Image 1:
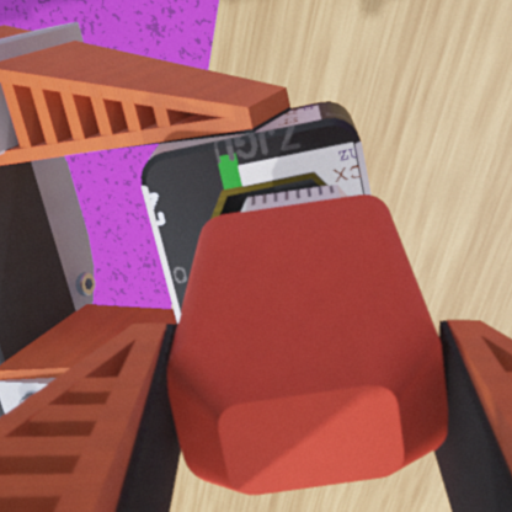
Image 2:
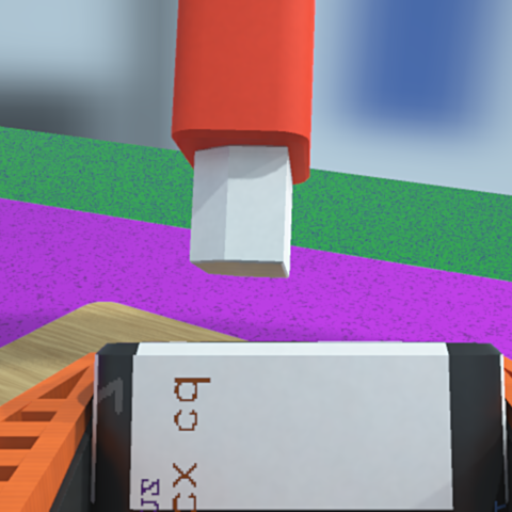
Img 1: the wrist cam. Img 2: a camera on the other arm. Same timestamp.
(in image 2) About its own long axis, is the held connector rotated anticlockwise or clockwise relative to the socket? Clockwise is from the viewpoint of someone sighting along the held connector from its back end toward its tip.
Clockwise

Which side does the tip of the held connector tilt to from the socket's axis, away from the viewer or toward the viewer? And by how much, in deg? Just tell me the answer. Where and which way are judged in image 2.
Away, 0.1 deg

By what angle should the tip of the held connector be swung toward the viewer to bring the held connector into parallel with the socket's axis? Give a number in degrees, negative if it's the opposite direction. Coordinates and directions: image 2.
0.1

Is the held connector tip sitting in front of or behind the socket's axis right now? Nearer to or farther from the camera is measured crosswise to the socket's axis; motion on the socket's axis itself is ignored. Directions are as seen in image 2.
Behind

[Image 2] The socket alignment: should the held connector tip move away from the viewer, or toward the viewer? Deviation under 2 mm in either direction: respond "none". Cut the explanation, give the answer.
Toward

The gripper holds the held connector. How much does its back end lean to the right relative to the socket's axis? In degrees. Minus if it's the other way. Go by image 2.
2.1
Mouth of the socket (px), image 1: (276, 221)
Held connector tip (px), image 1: (297, 224)
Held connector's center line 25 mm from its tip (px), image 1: (302, 299)
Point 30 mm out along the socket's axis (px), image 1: (274, 298)
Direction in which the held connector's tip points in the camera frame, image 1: [-0.02, -0.31, 0.95]
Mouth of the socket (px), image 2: (253, 342)
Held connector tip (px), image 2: (242, 270)
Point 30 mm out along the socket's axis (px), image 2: (253, 69)
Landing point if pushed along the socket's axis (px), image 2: (242, 342)
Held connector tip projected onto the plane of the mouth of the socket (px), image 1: (296, 208)

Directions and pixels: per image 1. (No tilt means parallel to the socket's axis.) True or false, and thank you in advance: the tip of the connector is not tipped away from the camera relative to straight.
True

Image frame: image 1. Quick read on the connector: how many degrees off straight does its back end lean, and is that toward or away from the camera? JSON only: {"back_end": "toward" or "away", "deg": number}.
{"back_end": "away", "deg": 2.1}
